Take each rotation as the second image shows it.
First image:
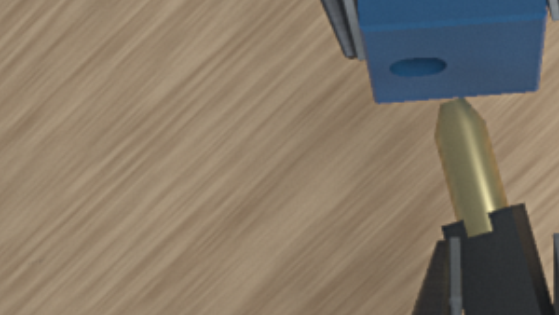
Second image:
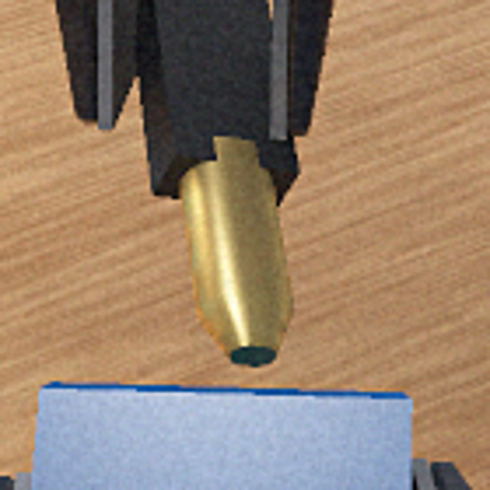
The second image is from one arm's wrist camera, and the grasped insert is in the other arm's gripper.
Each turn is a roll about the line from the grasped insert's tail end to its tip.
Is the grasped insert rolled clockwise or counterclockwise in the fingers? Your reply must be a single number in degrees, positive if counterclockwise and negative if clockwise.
-24
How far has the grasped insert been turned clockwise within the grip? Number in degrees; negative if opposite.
+24
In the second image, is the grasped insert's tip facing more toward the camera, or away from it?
toward
